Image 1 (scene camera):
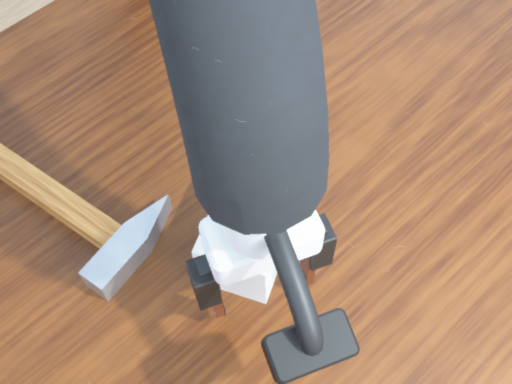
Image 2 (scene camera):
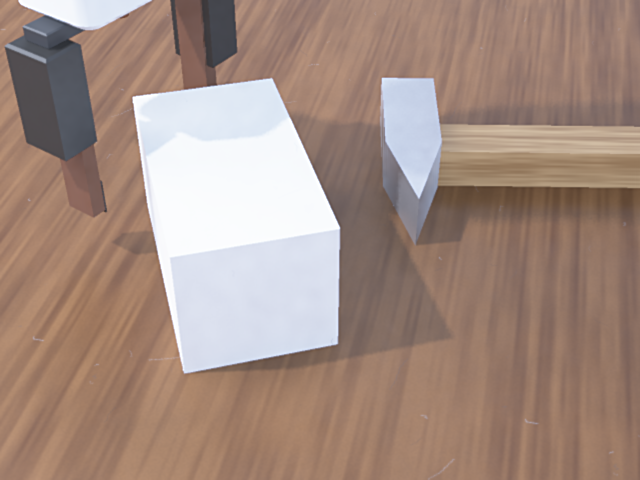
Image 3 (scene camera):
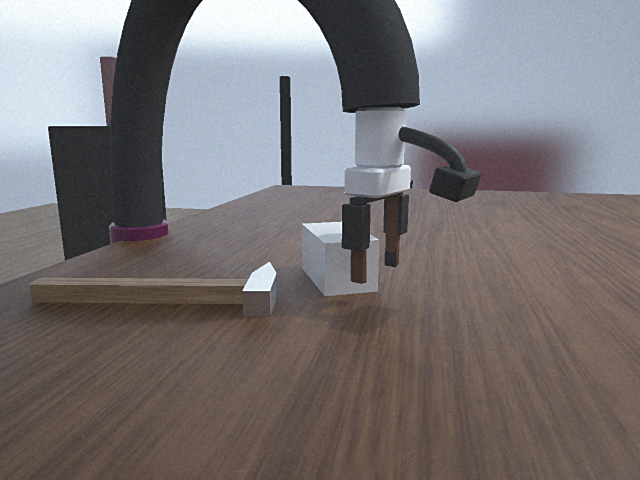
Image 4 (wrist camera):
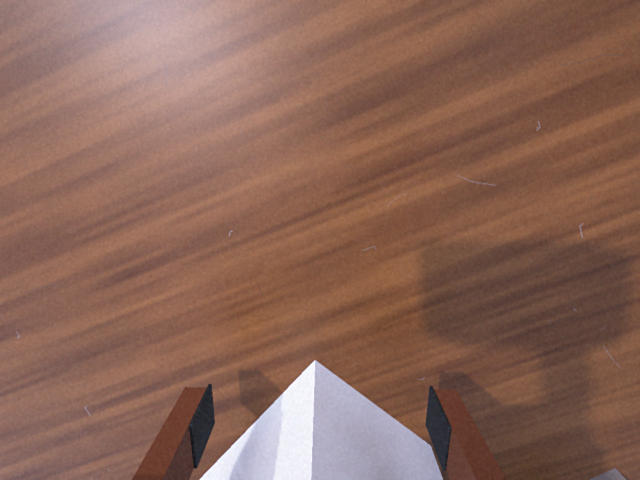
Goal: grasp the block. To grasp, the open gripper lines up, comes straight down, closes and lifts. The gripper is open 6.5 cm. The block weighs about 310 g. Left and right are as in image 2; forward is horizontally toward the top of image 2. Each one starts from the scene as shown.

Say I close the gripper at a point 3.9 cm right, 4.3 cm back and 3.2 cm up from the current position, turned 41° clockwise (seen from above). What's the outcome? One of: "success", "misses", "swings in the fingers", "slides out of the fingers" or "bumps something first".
success

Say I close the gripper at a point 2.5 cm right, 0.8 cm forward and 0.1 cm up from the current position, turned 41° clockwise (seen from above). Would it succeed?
Yes

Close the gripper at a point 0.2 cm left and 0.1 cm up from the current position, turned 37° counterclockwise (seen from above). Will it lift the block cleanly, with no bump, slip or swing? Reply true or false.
false

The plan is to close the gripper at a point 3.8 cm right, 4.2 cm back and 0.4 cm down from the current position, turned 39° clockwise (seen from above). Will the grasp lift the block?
Yes.

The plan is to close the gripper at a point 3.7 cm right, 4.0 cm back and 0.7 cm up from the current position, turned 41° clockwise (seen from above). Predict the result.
It's held firmly, and lifts cleanly.

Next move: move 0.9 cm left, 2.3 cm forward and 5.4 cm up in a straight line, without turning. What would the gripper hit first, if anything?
Nothing
